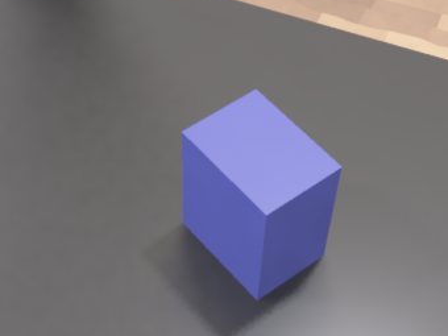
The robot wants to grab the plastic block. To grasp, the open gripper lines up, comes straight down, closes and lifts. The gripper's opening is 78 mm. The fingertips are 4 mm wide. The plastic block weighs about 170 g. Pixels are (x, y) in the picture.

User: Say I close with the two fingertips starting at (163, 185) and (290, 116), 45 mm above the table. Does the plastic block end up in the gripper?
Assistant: Yes.
